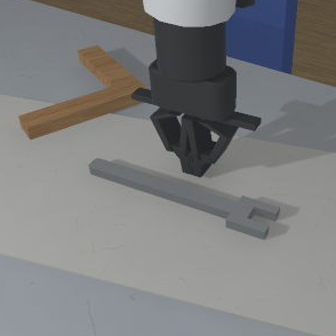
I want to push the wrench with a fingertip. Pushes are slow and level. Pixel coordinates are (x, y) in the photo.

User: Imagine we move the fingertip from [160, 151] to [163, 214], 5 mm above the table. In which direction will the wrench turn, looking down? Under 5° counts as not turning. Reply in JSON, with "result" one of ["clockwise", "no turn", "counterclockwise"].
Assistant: {"result": "counterclockwise"}
